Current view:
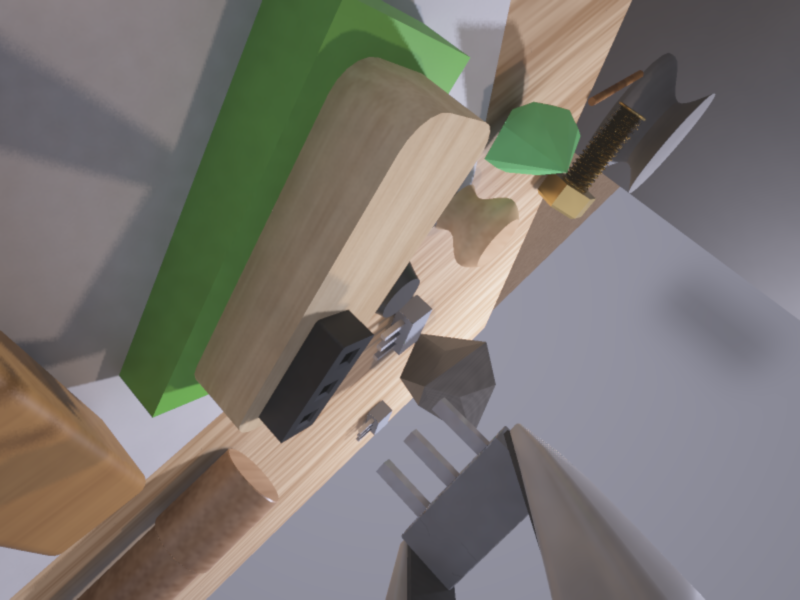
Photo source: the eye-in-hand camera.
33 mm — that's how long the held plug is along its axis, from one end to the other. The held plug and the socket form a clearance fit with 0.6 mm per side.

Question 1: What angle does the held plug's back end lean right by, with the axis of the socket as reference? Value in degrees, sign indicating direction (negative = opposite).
0
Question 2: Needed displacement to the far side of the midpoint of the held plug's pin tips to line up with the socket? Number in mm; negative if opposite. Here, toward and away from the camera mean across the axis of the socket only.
-10.0
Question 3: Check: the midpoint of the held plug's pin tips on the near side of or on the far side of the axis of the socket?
far side
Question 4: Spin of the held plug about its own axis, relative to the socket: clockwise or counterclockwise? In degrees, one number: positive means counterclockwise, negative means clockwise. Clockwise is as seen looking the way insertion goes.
-14
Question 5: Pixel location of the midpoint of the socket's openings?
(326, 390)
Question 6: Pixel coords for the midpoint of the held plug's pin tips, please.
(409, 434)
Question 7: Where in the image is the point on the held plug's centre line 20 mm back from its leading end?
(464, 491)
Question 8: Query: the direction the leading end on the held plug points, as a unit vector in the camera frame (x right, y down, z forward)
[-0.70, -0.66, 0.27]
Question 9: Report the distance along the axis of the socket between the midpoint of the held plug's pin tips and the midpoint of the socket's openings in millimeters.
22.1 mm
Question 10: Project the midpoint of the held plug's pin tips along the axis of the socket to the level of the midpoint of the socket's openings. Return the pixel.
(353, 376)
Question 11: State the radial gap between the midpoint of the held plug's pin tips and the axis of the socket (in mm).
12.6
